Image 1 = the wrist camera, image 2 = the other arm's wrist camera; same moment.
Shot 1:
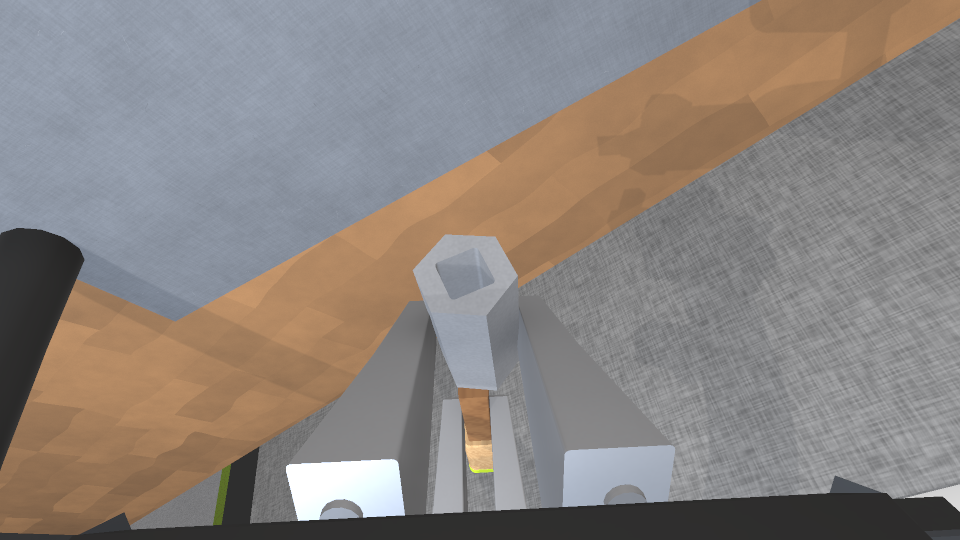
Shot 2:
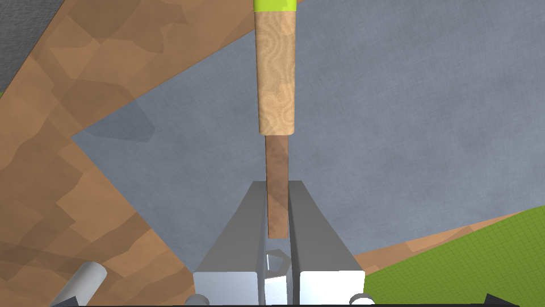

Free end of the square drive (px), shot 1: [472, 383]
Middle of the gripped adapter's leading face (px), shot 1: [481, 356]
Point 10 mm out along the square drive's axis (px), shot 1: [471, 371]
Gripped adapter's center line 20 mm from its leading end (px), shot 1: [474, 325]
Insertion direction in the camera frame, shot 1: [0.04, 0.54, 0.84]
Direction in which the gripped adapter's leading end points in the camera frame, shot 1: [0.08, 0.53, 0.84]
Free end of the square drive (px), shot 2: [278, 231]
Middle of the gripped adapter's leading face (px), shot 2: [271, 262]
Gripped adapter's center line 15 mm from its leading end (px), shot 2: [273, 284]
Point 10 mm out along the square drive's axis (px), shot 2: [278, 247]
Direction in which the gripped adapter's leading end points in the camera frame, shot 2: [-0.06, -0.92, -0.39]
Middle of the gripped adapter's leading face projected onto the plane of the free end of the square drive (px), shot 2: [271, 231]
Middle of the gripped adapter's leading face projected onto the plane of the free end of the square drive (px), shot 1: [483, 381]

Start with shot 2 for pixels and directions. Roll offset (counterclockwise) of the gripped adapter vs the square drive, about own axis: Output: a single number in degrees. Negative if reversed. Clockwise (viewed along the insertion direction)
21

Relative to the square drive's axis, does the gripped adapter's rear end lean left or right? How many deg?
2 degrees right

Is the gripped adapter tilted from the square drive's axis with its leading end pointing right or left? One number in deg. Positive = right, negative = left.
-2
